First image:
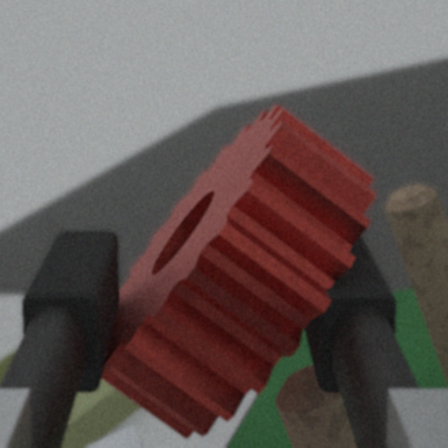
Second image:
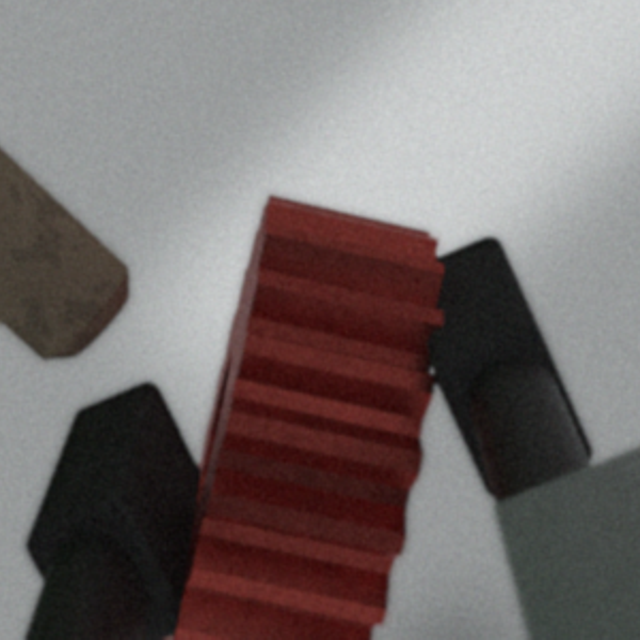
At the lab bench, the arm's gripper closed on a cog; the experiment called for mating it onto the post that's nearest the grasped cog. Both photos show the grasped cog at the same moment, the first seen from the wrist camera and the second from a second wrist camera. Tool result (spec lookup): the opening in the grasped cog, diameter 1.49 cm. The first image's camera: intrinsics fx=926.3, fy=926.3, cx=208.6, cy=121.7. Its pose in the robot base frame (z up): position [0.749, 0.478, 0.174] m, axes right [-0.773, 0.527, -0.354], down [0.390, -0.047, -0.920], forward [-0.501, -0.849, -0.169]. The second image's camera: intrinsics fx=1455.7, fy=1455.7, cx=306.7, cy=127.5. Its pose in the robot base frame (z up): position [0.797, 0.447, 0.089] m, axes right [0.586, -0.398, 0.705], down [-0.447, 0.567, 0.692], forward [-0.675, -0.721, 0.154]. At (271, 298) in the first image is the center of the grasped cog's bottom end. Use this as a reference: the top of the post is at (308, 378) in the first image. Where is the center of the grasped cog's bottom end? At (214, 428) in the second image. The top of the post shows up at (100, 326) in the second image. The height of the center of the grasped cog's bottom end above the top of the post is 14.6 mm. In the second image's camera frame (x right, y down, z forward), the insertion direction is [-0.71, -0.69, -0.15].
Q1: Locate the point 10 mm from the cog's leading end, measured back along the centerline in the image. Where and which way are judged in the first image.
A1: (217, 257)
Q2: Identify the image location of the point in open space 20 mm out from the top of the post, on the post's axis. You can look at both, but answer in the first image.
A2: (262, 259)
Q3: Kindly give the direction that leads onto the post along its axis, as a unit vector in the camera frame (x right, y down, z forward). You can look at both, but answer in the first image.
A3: [0.35, 0.92, 0.17]
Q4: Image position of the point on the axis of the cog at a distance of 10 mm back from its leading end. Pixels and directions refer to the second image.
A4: (315, 451)
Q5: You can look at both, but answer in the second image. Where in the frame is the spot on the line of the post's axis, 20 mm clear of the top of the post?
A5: (249, 464)
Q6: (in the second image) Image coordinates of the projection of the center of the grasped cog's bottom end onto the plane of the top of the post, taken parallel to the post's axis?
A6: (104, 326)
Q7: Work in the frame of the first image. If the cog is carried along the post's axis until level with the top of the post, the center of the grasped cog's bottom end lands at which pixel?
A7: (304, 384)
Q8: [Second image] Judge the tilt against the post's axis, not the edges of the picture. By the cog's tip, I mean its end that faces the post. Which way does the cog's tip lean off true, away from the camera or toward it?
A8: Away
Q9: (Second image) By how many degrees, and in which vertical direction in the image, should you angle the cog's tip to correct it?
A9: 30° up
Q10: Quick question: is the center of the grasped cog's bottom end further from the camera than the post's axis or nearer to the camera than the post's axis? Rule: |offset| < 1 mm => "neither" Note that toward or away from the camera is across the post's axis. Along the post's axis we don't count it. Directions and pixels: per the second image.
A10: nearer
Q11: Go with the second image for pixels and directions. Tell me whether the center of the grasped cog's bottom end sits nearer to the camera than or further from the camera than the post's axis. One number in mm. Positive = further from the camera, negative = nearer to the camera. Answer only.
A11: -1.7
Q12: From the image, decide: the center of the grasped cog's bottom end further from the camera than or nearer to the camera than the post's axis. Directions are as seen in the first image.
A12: nearer
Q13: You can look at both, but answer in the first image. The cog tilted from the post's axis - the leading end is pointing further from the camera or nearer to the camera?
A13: nearer
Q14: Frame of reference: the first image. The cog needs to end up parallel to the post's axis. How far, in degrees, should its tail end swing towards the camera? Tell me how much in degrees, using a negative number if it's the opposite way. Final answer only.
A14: 3
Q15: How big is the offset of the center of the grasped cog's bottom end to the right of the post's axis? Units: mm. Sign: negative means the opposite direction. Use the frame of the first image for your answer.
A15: -0.9
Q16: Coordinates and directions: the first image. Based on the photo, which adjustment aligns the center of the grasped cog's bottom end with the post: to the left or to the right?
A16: right
